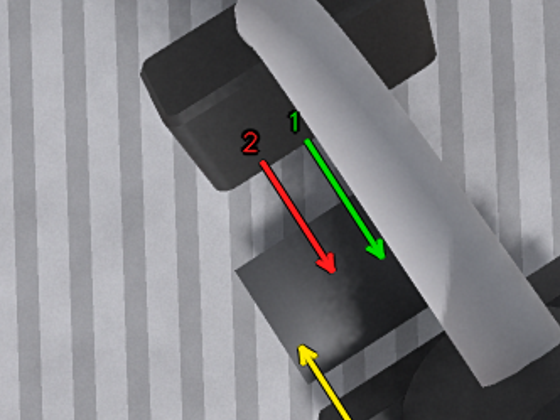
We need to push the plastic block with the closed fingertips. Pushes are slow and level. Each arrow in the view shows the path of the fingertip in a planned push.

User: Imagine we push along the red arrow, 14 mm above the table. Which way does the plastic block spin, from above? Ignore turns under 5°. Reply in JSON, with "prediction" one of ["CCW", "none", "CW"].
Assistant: {"prediction": "none"}
